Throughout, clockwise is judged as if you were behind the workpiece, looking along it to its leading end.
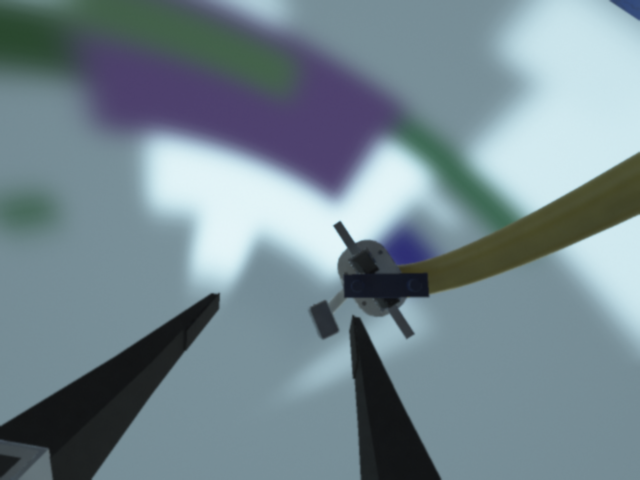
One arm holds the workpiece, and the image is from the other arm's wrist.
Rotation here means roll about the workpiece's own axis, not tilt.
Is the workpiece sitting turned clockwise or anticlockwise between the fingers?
Anticlockwise
